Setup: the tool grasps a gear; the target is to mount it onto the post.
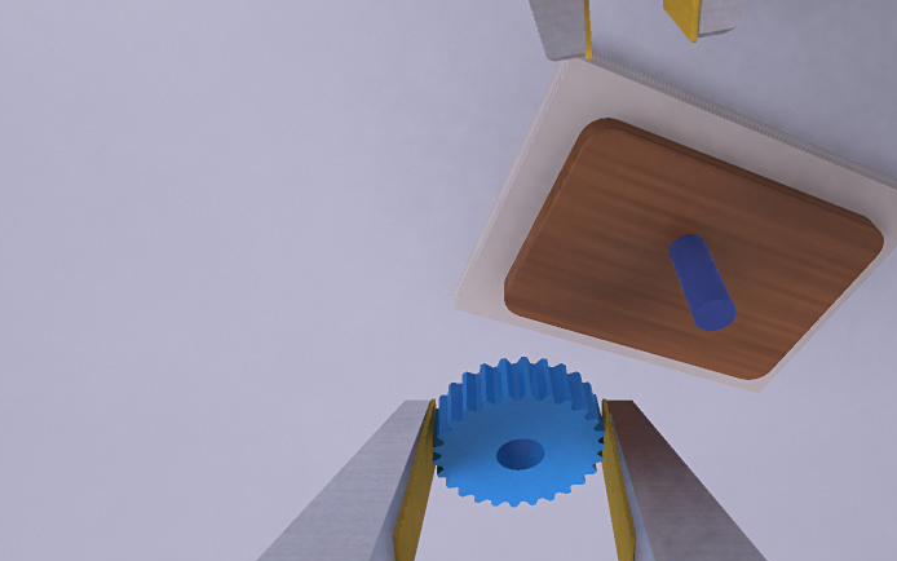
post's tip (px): [715, 315]
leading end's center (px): [516, 416]
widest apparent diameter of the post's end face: 43 px
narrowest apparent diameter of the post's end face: 29 px
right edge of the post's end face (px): [736, 311]
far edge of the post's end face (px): [716, 330]
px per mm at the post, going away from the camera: 3.5
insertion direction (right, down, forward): [-0.04, -0.59, 0.81]
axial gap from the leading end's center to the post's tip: 15.5 mm
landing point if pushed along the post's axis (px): [515, 357]
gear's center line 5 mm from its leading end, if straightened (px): [517, 438]
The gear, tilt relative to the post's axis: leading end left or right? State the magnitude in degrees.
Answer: 3 degrees left
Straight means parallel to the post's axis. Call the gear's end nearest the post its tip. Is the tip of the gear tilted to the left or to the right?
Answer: The tip is tilted to the left.
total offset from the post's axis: 42.8 mm
